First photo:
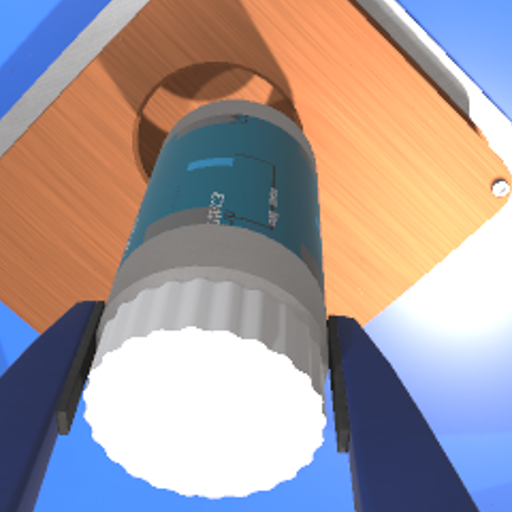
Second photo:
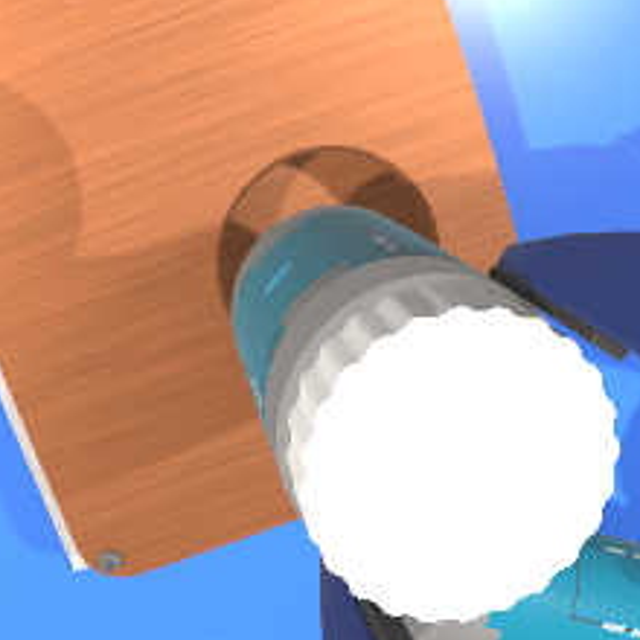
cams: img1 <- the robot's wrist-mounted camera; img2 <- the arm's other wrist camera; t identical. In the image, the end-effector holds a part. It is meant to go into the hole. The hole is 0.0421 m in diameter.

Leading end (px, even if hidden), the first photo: (237, 169)
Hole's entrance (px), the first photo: (217, 145)
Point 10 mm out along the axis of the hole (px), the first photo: (214, 160)
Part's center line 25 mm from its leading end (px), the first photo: (230, 222)
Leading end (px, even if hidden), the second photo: (333, 307)
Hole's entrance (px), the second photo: (330, 260)
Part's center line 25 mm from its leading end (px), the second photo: (360, 340)
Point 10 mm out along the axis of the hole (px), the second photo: (342, 271)
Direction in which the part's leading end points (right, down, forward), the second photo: [0.05, -0.22, 0.97]
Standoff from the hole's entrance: 16 mm
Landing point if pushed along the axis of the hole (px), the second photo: (316, 287)
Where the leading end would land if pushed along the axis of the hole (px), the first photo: (240, 146)
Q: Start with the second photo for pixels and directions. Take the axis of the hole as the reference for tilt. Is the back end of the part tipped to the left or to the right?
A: left
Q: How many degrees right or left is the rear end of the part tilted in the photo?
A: 3° left.
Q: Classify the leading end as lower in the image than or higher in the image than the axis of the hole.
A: Lower
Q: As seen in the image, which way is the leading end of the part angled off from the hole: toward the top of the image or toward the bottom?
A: bottom
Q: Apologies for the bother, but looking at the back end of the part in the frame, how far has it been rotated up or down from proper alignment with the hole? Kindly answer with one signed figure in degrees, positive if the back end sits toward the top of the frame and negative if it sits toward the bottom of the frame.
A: +2°
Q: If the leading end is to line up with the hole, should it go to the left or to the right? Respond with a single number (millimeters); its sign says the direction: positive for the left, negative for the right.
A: -3
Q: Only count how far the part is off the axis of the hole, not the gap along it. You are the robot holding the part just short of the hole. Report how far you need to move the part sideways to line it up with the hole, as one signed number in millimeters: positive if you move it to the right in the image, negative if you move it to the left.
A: +3 mm
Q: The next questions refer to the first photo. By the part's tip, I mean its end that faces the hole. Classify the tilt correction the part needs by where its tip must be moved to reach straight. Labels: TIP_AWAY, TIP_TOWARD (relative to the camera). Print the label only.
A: TIP_AWAY
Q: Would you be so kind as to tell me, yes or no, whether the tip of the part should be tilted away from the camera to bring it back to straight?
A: Yes
